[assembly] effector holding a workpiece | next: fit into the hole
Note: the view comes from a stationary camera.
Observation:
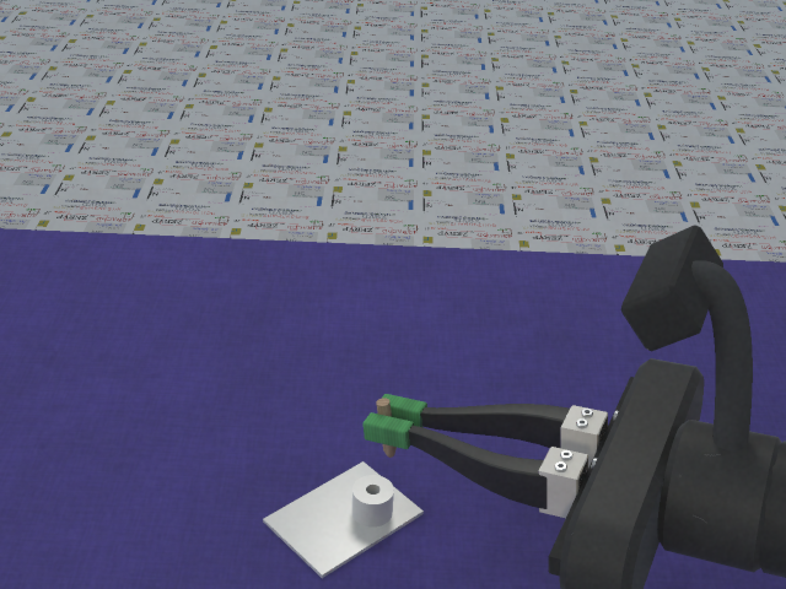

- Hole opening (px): (373, 489)
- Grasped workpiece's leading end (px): (390, 455)
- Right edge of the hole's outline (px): (380, 489)
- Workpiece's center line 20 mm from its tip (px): (385, 421)
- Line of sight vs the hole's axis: 45.5 degrees
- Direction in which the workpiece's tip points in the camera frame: [0.12, 0.87, 0.49]
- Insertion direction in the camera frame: [-0.04, 0.83, 0.56]
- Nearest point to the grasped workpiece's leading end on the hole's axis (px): (374, 448)
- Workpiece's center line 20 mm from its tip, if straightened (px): (392, 423)
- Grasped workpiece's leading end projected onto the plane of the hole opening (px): (388, 496)

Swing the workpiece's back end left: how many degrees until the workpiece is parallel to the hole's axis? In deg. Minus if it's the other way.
-9.1

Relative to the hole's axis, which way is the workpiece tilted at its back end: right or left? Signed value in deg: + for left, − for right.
9.1

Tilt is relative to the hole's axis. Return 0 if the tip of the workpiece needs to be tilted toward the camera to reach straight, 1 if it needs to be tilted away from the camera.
1

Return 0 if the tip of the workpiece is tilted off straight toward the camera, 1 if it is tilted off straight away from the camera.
0

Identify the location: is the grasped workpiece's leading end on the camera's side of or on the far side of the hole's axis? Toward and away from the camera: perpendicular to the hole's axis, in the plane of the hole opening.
Camera's side
